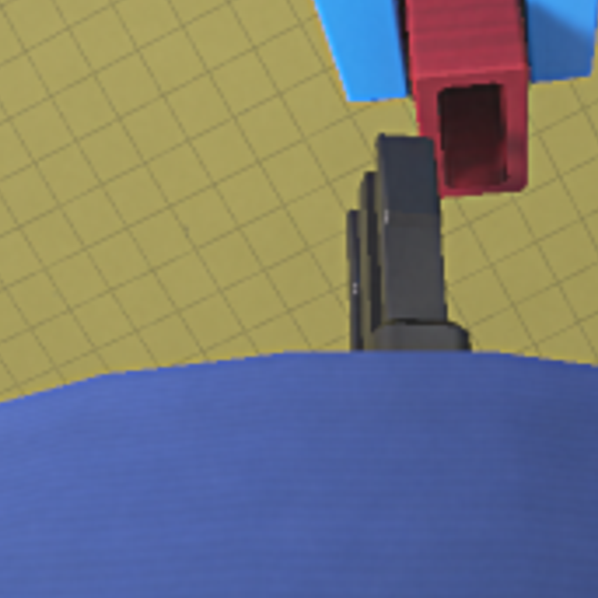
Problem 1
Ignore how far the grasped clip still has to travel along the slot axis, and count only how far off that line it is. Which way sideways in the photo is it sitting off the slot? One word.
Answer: left
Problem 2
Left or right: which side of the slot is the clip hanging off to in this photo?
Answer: left
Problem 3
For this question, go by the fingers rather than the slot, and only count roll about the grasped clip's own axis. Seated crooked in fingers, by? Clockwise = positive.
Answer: +17°
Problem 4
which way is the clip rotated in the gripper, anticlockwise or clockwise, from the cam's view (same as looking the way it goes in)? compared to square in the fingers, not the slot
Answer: clockwise
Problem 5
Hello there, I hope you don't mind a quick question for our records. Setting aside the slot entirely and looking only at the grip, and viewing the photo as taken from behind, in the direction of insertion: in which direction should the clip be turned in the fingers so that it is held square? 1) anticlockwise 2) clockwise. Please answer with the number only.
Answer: 1
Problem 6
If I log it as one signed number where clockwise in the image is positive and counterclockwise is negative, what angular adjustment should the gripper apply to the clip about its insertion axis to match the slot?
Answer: -17°
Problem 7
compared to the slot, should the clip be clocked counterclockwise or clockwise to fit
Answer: counterclockwise
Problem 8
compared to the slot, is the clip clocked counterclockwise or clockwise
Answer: clockwise
